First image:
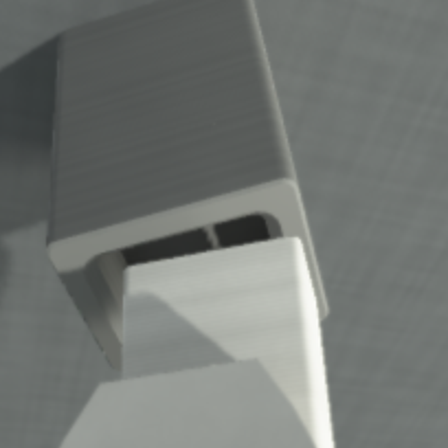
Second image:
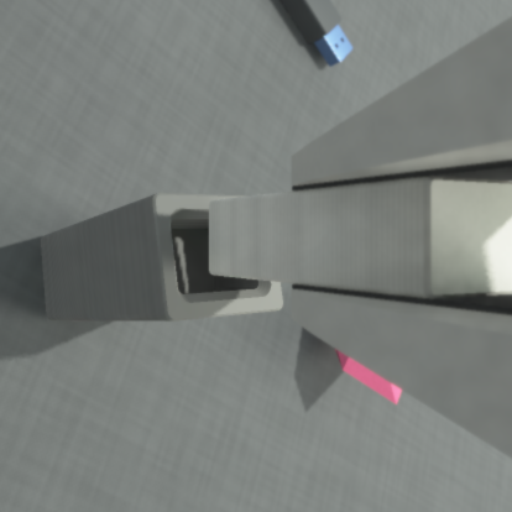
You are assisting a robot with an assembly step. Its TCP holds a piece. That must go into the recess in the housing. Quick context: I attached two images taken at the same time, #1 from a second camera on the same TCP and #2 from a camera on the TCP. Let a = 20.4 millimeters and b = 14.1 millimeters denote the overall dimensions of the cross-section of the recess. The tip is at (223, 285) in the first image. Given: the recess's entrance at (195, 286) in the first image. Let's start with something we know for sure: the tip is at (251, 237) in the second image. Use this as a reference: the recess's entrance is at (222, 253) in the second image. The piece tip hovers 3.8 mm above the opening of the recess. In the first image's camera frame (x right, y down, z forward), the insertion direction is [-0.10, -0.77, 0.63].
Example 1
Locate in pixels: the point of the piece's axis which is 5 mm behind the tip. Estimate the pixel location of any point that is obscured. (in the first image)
(225, 321)

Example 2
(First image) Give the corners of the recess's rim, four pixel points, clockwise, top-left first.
(93, 266), (264, 220), (289, 305), (135, 345)

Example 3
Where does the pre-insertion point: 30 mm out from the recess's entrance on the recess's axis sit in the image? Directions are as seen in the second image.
(393, 226)

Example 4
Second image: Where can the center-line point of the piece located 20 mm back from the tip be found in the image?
(354, 237)

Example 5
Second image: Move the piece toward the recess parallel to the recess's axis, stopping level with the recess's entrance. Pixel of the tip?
(235, 240)

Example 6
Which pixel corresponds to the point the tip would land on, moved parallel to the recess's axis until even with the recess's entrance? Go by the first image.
(220, 263)

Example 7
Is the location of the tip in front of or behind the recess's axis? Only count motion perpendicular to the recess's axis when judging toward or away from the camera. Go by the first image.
In front

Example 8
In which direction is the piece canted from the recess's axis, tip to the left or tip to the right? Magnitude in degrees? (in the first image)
4 deg right

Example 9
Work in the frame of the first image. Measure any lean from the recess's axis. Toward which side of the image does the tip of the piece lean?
Right

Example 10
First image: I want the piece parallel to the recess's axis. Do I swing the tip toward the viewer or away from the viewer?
Away

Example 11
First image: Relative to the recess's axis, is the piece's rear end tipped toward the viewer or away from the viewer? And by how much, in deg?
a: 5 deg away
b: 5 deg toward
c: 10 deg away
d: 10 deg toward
c

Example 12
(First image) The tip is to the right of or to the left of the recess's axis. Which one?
Right

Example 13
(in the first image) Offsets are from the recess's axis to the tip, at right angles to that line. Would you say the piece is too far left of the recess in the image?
No

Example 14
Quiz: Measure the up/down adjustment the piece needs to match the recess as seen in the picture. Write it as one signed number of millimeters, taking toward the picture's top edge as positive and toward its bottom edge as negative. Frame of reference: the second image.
-2 mm

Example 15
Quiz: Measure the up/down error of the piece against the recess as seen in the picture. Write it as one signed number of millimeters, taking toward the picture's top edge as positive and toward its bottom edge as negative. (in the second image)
+2 mm

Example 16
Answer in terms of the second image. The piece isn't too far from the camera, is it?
Yes, it is.

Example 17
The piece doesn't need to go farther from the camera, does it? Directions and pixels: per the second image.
No, it doesn't.
